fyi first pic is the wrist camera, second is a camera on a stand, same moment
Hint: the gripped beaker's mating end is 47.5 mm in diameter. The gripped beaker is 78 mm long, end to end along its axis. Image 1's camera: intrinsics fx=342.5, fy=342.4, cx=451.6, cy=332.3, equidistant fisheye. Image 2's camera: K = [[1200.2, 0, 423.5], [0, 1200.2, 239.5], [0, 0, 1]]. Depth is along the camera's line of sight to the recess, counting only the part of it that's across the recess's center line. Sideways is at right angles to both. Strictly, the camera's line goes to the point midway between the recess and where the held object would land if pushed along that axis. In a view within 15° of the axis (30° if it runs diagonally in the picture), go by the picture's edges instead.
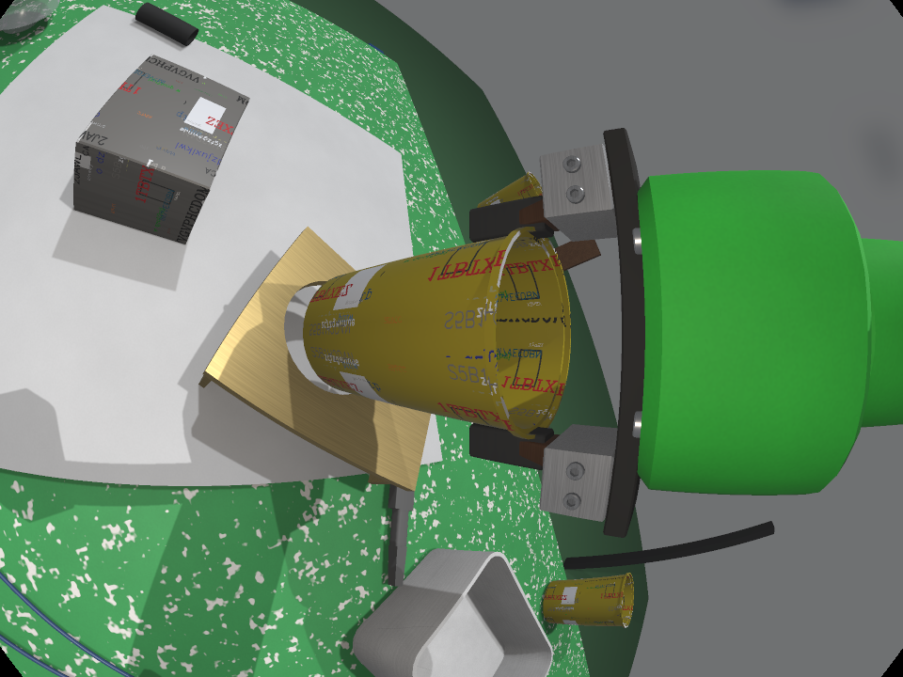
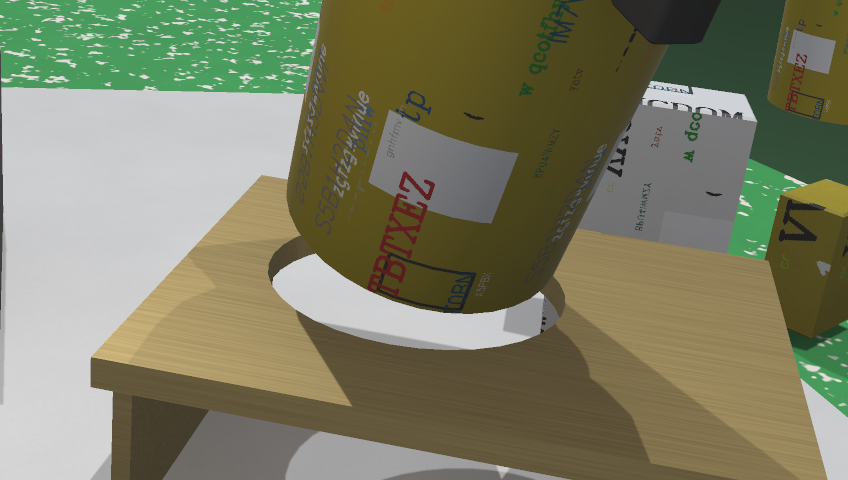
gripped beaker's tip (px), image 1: (353, 332)
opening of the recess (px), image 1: (337, 335)
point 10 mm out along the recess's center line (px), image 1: (350, 328)
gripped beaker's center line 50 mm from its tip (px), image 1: (455, 332)
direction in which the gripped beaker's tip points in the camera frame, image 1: [-0.82, 0.00, 0.58]
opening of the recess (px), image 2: (417, 279)
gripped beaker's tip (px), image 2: (425, 214)
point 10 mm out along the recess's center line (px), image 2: (424, 226)
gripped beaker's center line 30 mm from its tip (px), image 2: (476, 65)
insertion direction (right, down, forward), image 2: [-0.12, 0.92, 0.38]
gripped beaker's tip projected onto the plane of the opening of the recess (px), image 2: (416, 288)
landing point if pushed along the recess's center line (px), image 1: (334, 343)
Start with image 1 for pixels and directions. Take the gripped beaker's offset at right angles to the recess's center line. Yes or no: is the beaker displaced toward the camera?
Yes
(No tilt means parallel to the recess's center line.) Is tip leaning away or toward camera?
away
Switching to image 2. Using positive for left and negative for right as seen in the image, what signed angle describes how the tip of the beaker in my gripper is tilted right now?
9°
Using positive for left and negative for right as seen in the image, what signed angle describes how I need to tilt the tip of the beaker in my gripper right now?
-9°
